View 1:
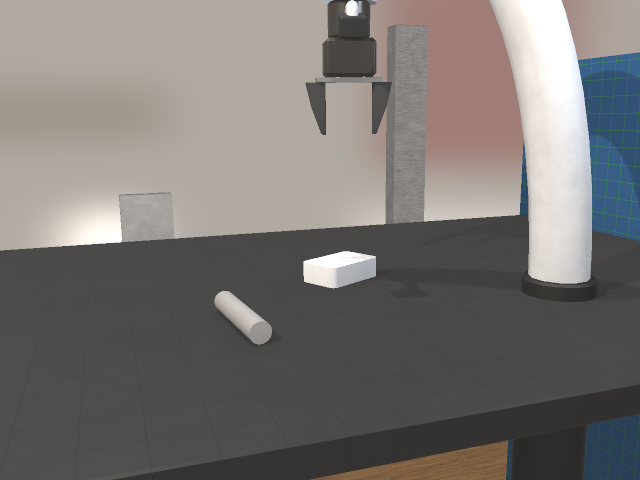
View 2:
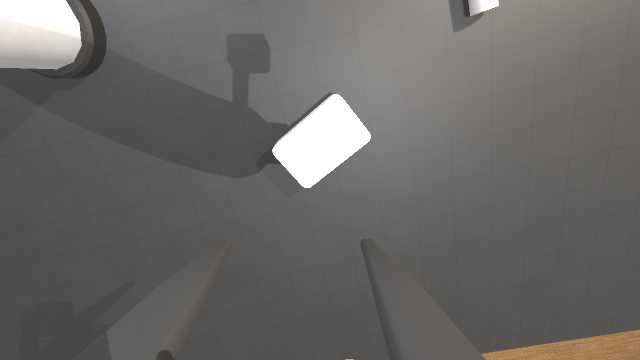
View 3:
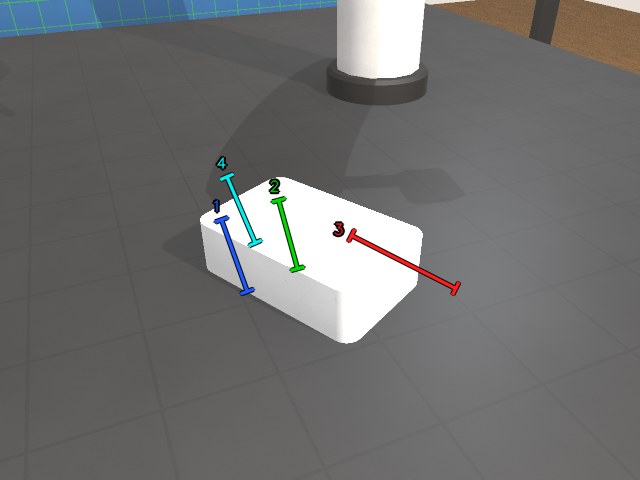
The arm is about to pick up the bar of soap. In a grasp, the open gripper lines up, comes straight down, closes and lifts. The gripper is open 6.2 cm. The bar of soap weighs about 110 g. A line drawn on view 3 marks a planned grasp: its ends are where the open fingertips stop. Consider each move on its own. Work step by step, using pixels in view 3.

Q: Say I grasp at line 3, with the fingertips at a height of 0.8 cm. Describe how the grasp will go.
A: Open fingertips: [351, 235] and [455, 288]
Way in: a finger hits the bar of soap at [348, 205].
Answer: A finger hits the bar of soap on the way in.

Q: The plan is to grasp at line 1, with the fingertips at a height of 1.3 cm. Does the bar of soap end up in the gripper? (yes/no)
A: Open fingertips: [221, 219] and [247, 291]
Way in: clear.
The fingers overlap it by 1.4 cm from their tips.
They meet a corner or a slope.
That's too steep for friction to hold.
Answer: no
